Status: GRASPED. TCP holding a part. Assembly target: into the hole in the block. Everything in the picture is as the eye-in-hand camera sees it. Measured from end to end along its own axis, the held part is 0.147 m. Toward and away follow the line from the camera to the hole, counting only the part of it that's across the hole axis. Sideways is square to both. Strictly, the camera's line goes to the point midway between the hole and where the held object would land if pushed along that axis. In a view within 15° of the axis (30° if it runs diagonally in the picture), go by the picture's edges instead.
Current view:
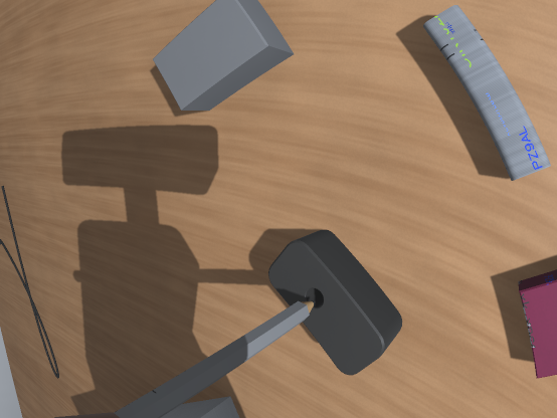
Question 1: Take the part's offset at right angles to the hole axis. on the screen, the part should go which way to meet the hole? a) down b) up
b

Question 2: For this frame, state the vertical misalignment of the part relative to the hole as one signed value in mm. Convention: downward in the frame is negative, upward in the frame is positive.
-1.2 mm

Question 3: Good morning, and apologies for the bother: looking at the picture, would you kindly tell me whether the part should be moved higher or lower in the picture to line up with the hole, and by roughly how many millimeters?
Higher, by 1.2 mm
